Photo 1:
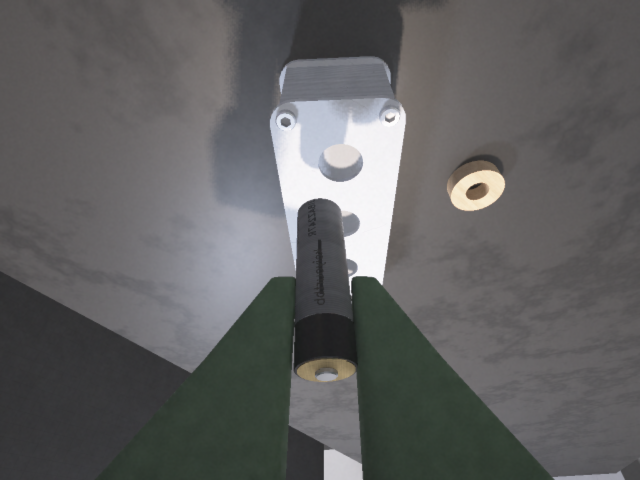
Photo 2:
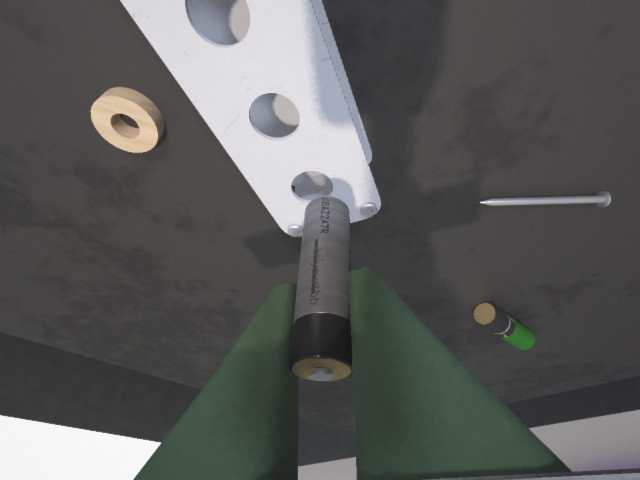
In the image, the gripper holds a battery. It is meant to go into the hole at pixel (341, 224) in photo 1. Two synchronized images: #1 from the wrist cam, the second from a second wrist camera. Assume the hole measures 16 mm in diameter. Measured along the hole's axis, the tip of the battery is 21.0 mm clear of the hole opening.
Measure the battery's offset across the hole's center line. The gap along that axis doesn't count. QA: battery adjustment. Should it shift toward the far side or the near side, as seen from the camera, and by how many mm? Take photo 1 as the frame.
Far side, 25.8 mm

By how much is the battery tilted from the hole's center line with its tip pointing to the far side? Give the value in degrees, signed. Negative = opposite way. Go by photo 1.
0

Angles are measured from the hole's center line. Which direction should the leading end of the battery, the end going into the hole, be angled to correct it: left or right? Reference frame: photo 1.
right

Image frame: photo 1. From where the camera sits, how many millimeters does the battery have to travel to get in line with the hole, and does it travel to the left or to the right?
7.9 mm, to the right

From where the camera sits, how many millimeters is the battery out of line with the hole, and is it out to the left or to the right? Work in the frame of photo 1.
7.9 mm, to the left
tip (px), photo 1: (319, 214)
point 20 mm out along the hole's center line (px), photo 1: (343, 261)
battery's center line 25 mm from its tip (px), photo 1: (322, 277)
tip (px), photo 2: (327, 212)
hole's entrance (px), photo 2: (274, 118)
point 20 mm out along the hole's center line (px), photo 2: (267, 153)
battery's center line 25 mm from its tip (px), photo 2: (324, 276)
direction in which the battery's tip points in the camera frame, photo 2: [0.03, -0.74, 0.68]
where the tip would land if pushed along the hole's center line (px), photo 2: (326, 173)
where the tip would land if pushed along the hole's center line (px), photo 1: (319, 175)

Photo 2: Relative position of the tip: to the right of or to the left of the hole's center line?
right
